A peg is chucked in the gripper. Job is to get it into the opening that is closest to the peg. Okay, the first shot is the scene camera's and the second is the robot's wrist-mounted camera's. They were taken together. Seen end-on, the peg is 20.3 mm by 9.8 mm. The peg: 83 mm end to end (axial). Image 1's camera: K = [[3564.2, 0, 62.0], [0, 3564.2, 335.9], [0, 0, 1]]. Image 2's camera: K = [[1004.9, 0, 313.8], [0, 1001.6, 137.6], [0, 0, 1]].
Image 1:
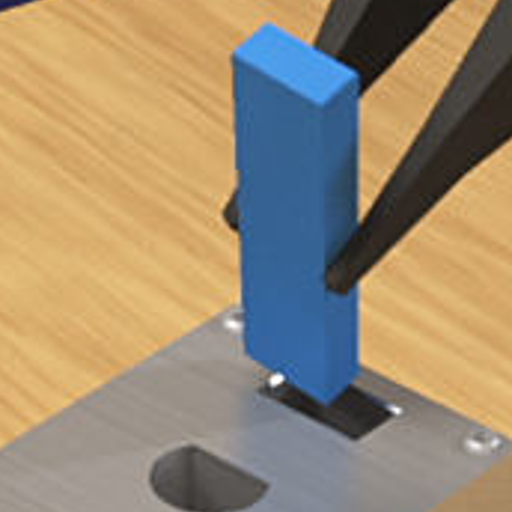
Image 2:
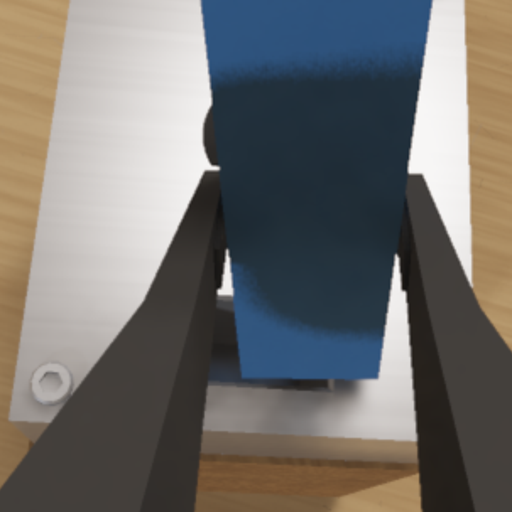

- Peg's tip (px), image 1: x=301, y=365
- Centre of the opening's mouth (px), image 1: x=328, y=400
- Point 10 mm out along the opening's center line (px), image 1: x=331, y=356
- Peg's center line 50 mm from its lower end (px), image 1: x=297, y=189
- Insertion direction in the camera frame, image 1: [-0.01, 0.83, 0.56]
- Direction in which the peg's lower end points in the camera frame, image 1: [0.07, 0.64, 0.77]
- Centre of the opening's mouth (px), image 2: x=256, y=341
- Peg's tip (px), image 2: x=310, y=349
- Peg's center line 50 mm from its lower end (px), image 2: x=313, y=151
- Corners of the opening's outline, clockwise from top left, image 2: x=184, y=296, x=331, y=306, x=329, y=387, x=177, y=378
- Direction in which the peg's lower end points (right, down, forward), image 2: [-0.01, 0.61, 0.79]
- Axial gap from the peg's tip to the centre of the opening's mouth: 0.4 cm
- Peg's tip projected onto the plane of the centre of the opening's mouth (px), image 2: x=307, y=353
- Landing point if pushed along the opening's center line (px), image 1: x=300, y=380
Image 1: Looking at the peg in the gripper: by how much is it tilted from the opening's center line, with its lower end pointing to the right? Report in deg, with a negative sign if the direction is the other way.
3
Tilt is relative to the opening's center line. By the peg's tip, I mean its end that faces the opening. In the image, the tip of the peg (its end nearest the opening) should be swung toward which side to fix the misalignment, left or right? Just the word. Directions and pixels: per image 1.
left
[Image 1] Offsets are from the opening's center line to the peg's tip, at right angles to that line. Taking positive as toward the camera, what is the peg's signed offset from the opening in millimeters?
-6 mm
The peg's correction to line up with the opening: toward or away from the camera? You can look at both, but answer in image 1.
Toward
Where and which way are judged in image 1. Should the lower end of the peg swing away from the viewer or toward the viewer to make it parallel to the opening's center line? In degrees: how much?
Toward, 17°
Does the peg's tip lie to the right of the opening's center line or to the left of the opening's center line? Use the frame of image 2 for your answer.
Right
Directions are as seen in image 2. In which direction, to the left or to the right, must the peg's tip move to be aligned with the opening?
Left
